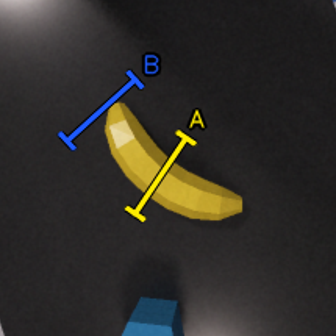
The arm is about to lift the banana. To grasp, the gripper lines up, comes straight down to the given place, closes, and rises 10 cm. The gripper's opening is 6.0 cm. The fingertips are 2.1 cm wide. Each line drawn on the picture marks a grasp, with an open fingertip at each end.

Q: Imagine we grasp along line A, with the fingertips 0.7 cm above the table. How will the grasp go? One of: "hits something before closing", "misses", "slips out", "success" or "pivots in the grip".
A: success
